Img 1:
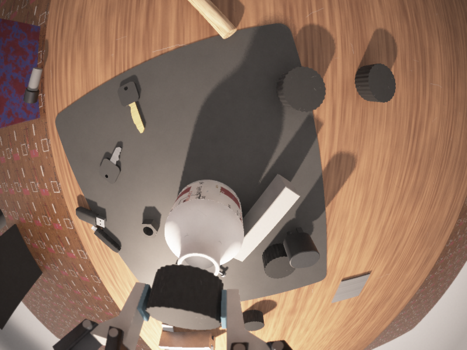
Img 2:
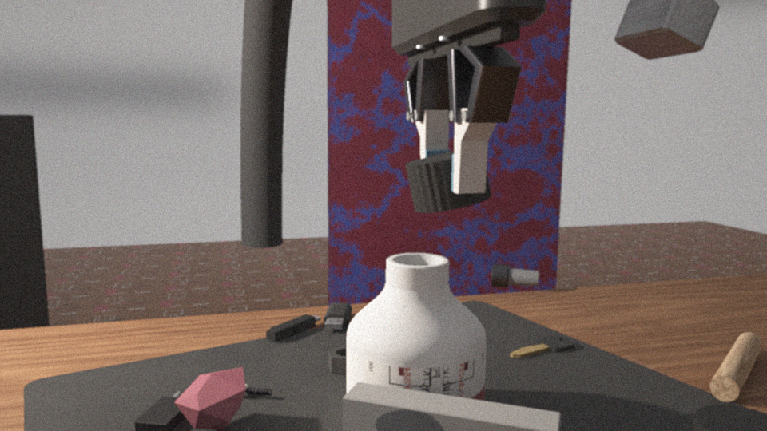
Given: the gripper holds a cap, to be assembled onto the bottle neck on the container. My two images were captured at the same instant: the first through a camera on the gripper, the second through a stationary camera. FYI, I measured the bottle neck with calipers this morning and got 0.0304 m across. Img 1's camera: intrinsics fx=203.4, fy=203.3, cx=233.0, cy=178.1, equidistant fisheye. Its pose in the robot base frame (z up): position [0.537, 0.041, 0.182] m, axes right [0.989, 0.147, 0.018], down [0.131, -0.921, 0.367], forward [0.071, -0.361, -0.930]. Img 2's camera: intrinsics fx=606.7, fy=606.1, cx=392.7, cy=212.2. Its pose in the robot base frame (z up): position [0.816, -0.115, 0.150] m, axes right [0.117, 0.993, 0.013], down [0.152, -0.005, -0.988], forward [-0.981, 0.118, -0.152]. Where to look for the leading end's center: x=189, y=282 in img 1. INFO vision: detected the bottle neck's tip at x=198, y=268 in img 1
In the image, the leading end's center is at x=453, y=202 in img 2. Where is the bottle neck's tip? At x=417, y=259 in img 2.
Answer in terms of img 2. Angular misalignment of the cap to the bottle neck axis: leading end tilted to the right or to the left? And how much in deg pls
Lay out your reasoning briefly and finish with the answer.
Leading end at x=453, y=202
20 mm back along its center line: x=445, y=162
If it were straight, that would be at x=454, y=161
The difference has a component of 9.0 px to the left
At about 2.08 px/mm, that's 9.0 / 2.08 = 4.3 mm
Its rear end leans asin(4.3 / 20) = 12° that way, so its leading end points to the right
Answer: right, 12°
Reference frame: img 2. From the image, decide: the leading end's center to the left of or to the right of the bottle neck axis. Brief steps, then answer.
Leading end at x=453, y=202, bottle neck at x=417, y=259
Gap along the axis ≈ 27.6 mm
Pushed straight on, it lands at x=451, y=258
Its miss has a component of 33.7 px to the right
Scale that way ≈ 2.04 px/mm
Offset = 33.7 / 2.04 = 16.5 mm
Answer: right
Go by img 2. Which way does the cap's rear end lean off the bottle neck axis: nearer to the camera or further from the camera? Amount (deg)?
nearer, 2°
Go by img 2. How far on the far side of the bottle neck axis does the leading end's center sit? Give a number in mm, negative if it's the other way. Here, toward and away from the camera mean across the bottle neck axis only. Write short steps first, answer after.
Img 2: leading end at x=453, y=202, bottle neck at x=417, y=259
Img 1: leading end at x=189, y=282, bottle neck at x=198, y=268
Let g be the gap along the axis, d the offset away from img 2's camera, and s the offset to the right in img 2
s ≈ 16.5 mm
In img 2 it looks 28.1 mm out along the axis: 0.97 g + 0.23 d - 0.01 s = 28.1
In img 1 it looks -3.7 mm across the axis (right is positive): -0.99 d + 0.13 s = -3.7
Solving: g = 27.7 mm, d = 5.9 mm
Answer: +5.9
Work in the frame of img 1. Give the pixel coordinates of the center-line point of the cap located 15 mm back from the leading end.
x=185, y=306
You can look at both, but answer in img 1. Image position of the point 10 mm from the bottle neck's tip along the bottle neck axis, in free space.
x=196, y=278
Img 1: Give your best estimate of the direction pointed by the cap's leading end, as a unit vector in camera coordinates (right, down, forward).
[0.03, -0.56, 0.83]
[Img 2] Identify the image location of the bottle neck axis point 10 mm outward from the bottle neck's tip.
x=418, y=239
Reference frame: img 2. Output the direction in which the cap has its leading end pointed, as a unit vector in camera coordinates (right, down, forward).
[0.21, 0.97, 0.16]
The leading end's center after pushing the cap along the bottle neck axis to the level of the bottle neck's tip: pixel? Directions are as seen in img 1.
x=195, y=250
